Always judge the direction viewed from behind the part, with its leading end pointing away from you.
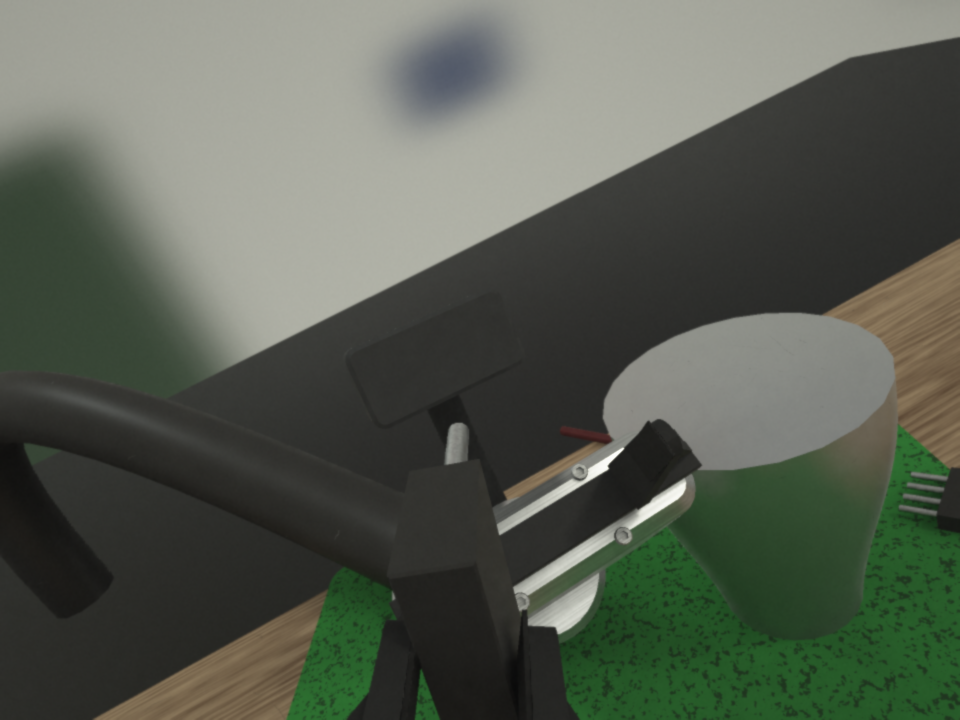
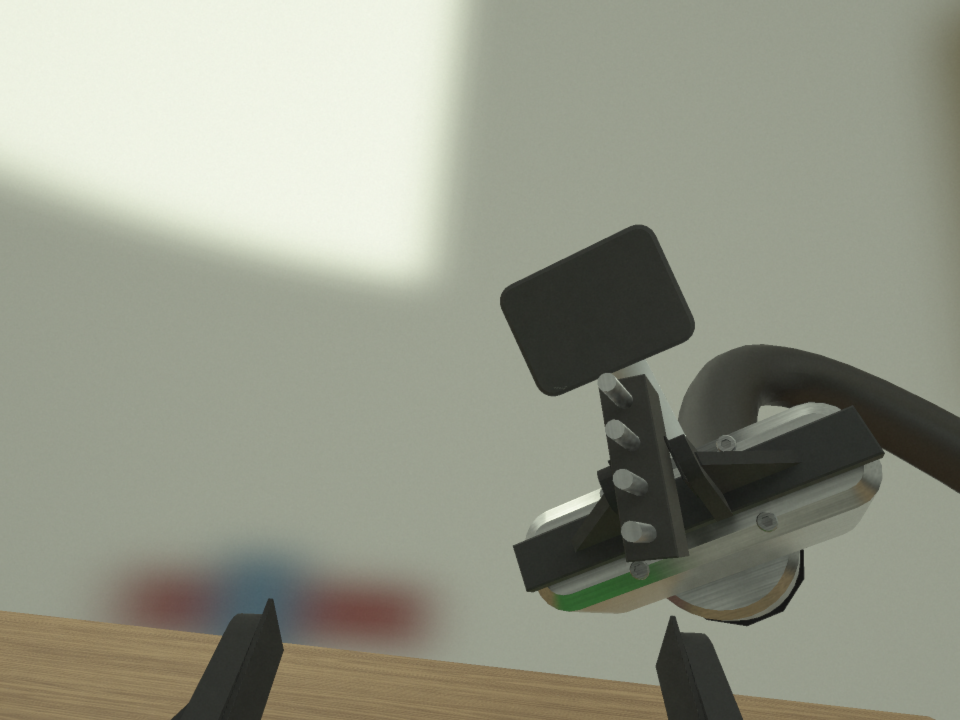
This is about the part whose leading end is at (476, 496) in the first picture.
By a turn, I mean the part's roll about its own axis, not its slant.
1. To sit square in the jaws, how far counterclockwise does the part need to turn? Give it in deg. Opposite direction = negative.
-15

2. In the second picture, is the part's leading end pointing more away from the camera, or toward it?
Toward
